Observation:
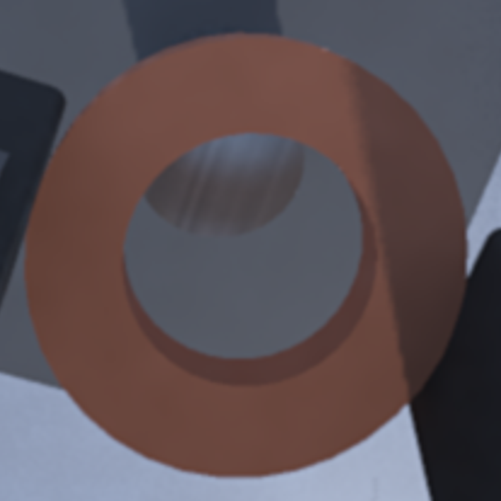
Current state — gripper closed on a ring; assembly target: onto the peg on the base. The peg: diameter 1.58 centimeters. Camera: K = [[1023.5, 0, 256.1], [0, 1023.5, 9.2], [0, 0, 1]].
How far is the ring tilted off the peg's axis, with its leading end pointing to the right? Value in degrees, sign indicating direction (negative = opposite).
-4.5

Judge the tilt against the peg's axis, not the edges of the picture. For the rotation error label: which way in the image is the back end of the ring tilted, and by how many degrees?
Right, 4.5°

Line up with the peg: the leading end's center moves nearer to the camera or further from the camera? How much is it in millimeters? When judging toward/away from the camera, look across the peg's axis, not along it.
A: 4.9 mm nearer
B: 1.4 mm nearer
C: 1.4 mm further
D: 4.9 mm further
B

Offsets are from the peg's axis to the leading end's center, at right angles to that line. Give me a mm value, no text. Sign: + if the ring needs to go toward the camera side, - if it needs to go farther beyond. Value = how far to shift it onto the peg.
1.4

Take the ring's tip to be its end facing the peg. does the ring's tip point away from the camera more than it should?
yes

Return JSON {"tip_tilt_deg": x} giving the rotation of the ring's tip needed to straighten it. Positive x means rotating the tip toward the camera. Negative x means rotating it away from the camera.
{"tip_tilt_deg": 12.6}
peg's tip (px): [219, 160]
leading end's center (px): [244, 241]
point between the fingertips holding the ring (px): [246, 257]
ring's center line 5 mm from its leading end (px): [251, 259]
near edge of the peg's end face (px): [216, 80]
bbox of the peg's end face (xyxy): [134, 80, 304, 237]
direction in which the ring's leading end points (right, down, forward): [-0.11, -0.05, 0.99]
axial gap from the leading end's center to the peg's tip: 12.8 mm
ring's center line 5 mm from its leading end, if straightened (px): [246, 272]
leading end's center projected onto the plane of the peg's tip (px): [240, 174]
